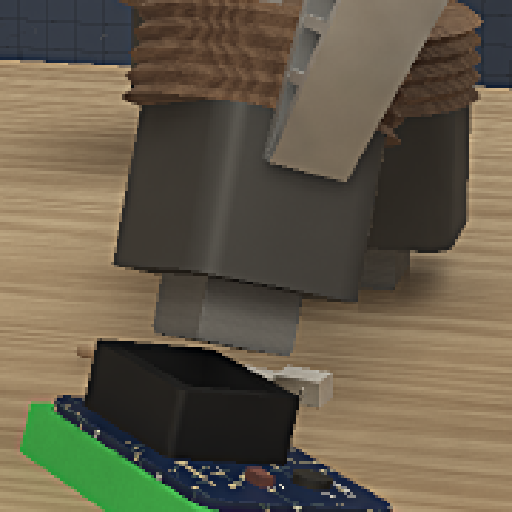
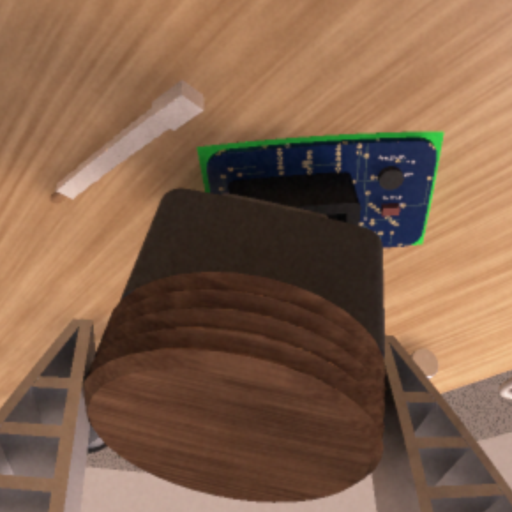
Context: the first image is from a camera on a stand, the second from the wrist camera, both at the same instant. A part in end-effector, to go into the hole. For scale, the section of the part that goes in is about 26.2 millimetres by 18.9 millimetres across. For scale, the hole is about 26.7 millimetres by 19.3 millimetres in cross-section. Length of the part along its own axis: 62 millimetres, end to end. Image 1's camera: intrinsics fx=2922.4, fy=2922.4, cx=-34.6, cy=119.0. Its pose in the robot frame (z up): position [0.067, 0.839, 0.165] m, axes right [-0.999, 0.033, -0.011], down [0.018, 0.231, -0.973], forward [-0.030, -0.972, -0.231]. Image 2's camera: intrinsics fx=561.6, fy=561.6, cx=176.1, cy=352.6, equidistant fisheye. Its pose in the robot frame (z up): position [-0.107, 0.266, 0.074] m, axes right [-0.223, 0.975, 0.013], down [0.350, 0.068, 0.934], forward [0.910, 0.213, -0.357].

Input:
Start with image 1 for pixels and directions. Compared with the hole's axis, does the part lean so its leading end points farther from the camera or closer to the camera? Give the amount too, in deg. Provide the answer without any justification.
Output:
12 deg closer
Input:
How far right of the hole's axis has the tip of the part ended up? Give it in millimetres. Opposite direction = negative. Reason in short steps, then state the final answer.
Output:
Leading end at (220, 344), hole at (196, 368)
Gap along the axis ≈ 3.1 mm
Pushed straight in, it lands at (217, 360)
Its miss has a component of 18.3 px right
Scale that way ≈ 5.4 px/mm
Offset = 18.3 / 5.4 = 3.4 mm
So: +3.4
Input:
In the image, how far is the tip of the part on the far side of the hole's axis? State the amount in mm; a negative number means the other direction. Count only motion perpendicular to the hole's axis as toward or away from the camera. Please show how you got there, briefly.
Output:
Image 1: leading end at (220, 344), hole at (196, 368)
Image 2: leading end at (269, 230), hole at (296, 242)
Let g be the gap along the axis, d the offset away from image 1's camera, and s the offset to the right in image 1
s ≈ 3.4 mm
In image 1 it looks 5.2 mm out along the axis: 0.98 g + 0.2 d = 5.2
In image 2 it looks -6.4 mm across the axis (right is positive): -0.79 d + 0.62 s = -6.4
Solving: g = 3.1 mm, d = 10.8 mm
So: +10.8
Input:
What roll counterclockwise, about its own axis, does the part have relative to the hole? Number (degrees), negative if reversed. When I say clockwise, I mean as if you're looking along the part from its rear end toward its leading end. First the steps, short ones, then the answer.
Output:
Across its leading end, its midline runs from (175, 336) to (264, 353)
Matched to the hole, that would run from (180, 337) to (259, 352)
So it's rolled about 13° clockwise
So: -13
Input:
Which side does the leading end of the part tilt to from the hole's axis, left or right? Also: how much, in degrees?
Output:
2 deg right
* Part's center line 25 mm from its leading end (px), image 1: (243, 213)
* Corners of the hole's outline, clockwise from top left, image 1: (118, 344), (205, 352), (278, 392), (187, 385)
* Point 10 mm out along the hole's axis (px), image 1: (207, 316)
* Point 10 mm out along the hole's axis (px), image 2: (300, 270)
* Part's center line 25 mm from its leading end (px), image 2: (256, 301)
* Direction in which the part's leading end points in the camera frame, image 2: [0.23, -0.78, 0.58]
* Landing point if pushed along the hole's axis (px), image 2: (268, 222)
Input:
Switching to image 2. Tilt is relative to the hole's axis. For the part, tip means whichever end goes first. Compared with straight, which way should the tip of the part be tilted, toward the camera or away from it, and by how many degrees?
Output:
Toward the camera, 6°
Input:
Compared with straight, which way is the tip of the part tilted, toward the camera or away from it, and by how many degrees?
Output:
Away from the camera, 6°
